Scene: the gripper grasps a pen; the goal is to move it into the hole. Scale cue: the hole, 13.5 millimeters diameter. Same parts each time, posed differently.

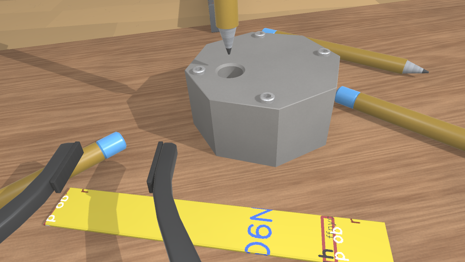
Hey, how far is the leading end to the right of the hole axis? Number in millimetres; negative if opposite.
0
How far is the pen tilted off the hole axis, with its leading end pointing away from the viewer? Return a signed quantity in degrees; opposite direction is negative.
0
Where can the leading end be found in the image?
(229, 54)
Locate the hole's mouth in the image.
(230, 70)

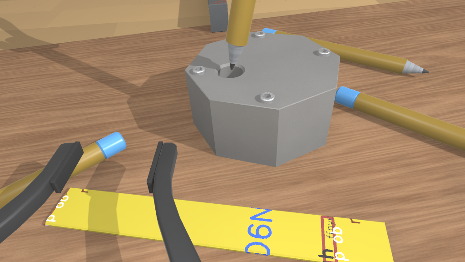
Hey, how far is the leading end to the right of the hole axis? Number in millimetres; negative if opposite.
1
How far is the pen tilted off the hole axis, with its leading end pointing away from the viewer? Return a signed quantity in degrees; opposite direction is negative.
-3
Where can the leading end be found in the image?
(231, 69)
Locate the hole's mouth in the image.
(230, 70)

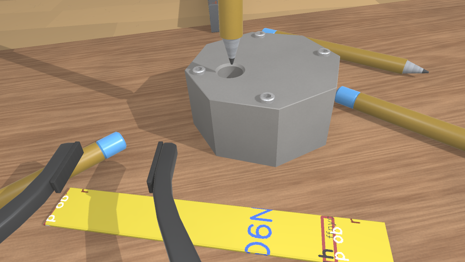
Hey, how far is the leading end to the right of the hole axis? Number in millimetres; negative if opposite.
1
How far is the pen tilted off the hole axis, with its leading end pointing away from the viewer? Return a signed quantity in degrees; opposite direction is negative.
0
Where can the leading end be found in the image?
(231, 64)
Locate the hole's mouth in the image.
(230, 70)

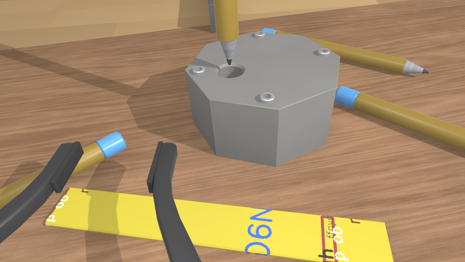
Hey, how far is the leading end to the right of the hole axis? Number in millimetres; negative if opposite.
0
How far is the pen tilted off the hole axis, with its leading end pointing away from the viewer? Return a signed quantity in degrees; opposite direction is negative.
0
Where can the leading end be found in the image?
(229, 64)
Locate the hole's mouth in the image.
(230, 70)

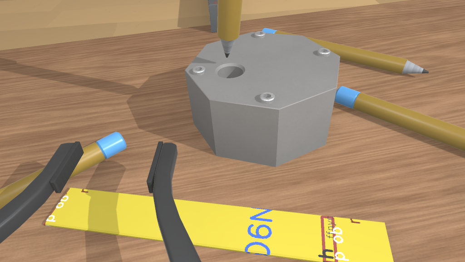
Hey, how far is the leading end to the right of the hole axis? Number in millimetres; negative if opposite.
-1
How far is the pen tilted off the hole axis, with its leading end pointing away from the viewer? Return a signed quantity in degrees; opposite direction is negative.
16
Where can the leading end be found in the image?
(226, 56)
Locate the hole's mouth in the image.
(230, 70)

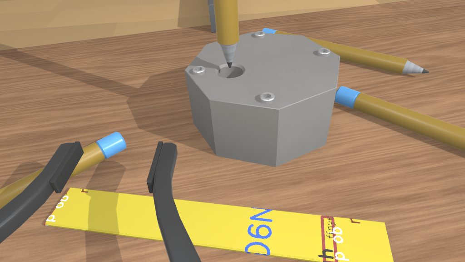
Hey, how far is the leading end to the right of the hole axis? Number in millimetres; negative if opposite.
0
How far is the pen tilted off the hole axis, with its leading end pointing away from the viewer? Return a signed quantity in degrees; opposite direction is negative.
0
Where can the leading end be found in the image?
(229, 67)
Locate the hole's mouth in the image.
(230, 70)

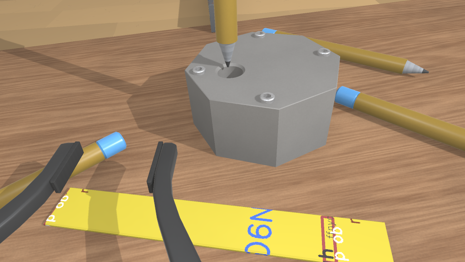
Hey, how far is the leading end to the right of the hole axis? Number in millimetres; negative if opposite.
-1
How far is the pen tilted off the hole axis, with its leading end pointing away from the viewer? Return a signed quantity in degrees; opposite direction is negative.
-1
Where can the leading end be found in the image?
(227, 66)
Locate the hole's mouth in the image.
(230, 70)

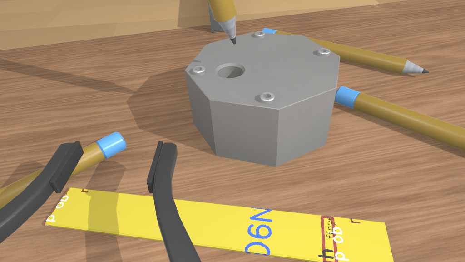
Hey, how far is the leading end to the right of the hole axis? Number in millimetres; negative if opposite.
3
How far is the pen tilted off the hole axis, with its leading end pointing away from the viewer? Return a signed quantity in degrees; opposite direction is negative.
6
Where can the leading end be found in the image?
(234, 43)
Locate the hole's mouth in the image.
(230, 70)
